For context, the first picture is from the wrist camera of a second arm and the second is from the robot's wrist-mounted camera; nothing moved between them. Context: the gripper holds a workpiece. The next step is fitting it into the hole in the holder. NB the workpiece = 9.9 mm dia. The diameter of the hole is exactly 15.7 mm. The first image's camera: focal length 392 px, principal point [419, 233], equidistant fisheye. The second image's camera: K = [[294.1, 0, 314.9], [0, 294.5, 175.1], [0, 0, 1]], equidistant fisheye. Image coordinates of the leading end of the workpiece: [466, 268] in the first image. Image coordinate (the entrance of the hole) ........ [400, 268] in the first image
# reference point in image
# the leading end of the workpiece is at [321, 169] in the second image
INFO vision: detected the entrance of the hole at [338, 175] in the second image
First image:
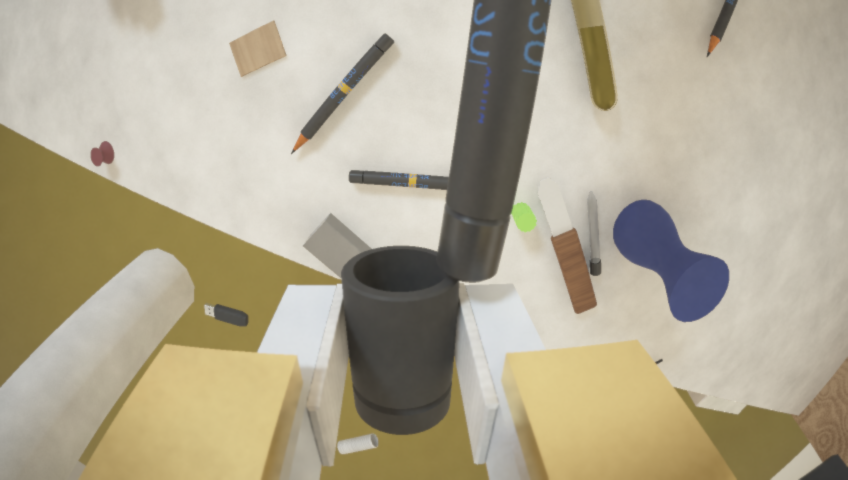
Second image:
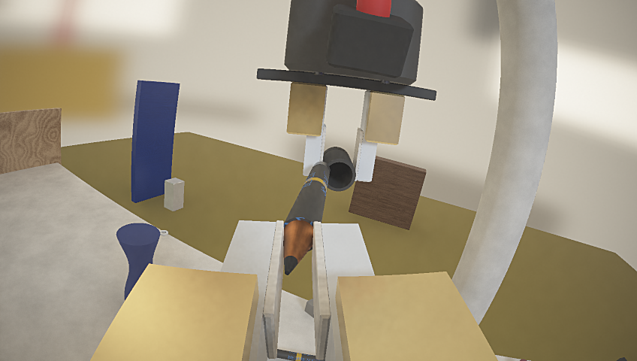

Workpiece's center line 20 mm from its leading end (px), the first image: [489, 146]
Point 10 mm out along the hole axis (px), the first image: [400, 210]
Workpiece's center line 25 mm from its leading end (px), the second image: [318, 179]
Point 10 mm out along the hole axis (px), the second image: [340, 181]
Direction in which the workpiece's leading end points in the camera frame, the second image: [0.08, -0.20, 0.98]
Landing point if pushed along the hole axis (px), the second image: [321, 169]
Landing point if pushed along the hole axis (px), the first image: [465, 274]

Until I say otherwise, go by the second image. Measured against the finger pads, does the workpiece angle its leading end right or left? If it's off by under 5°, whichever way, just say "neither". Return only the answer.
Right

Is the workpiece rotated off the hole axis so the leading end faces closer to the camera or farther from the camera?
Farther

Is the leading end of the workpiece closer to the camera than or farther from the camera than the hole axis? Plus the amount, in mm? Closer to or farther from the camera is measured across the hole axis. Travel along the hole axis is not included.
5.4 mm closer

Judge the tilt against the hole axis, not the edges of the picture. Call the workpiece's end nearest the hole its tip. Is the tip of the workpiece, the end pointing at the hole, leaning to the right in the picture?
Yes

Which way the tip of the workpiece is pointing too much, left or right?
It points too much to the right.

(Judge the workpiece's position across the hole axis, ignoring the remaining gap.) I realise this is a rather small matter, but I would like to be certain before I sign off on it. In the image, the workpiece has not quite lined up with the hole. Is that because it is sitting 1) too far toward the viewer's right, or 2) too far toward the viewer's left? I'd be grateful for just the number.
2

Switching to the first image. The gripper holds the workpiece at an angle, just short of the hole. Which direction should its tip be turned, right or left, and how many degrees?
Right, 6 degrees
